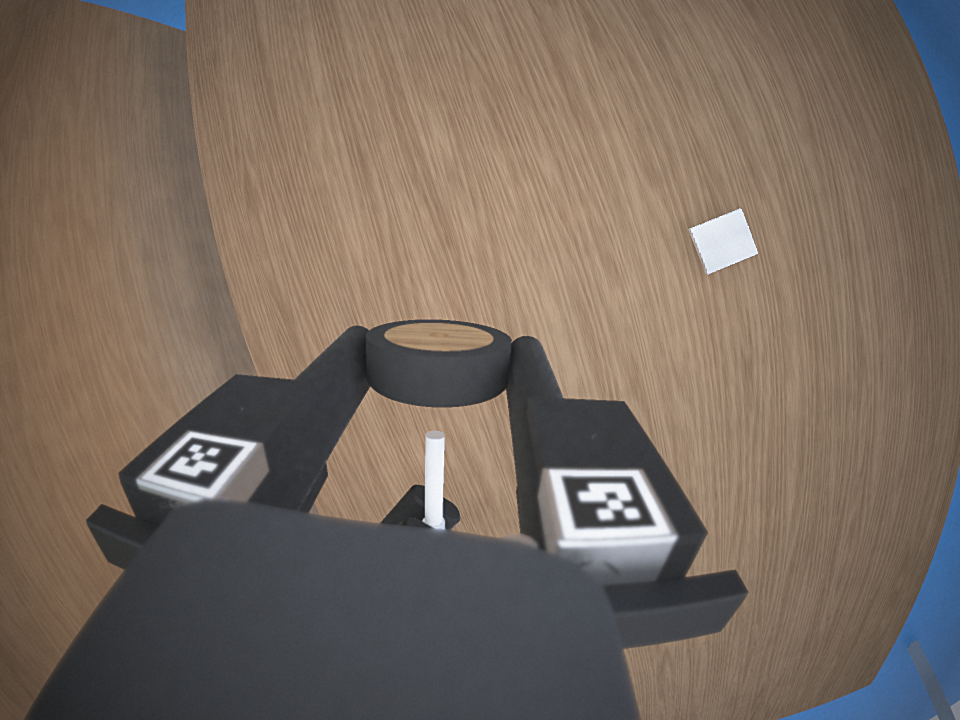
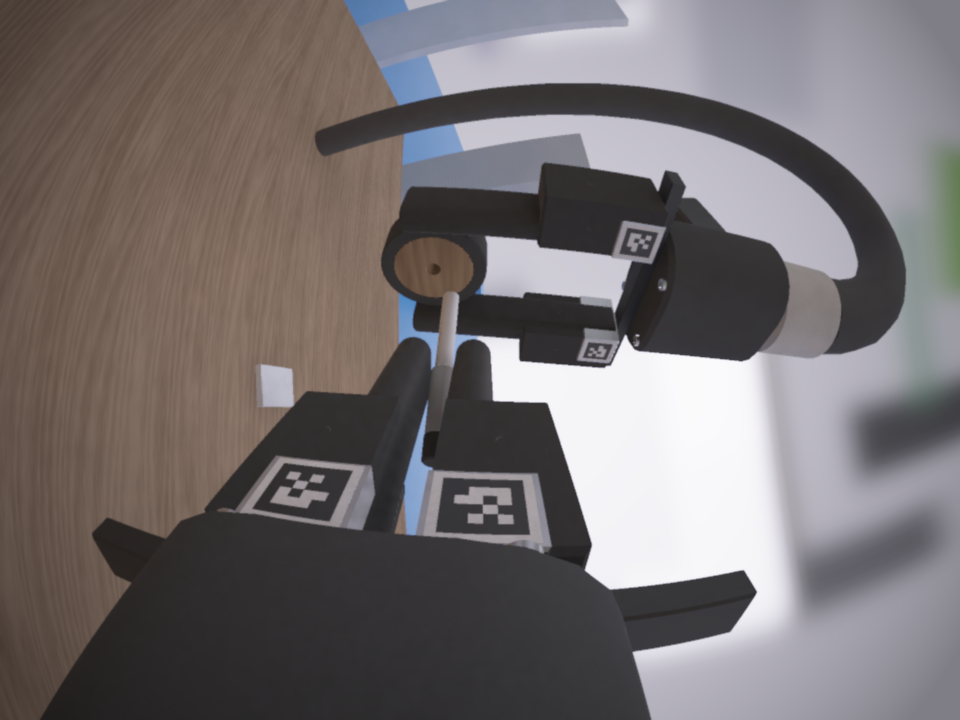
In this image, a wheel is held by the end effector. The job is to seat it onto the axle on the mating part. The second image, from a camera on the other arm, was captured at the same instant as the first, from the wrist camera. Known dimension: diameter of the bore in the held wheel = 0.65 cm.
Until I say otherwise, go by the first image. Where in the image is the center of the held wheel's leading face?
(437, 379)
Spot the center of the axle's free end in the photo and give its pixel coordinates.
(435, 435)
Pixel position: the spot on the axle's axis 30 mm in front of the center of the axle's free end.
(437, 344)
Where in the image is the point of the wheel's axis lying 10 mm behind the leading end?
(438, 349)
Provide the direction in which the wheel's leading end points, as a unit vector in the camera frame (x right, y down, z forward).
[-0.07, 0.95, 0.30]
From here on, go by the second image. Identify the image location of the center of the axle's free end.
(451, 296)
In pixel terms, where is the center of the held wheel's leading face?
(433, 269)
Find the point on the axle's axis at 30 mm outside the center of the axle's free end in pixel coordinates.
(456, 250)
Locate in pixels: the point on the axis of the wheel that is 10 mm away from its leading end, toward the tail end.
(435, 254)
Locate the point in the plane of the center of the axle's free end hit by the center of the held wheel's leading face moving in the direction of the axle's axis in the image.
(428, 295)
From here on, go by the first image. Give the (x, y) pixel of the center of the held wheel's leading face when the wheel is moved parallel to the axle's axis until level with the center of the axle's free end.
(436, 422)
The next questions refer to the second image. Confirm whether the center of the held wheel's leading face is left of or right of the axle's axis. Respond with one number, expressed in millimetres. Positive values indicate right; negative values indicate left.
-8.8
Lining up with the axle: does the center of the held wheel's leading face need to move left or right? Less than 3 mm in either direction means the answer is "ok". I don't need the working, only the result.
right
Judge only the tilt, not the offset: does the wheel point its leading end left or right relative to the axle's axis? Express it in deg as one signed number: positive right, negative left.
0
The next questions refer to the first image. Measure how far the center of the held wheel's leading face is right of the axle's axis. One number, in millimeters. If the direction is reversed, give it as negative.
0.2
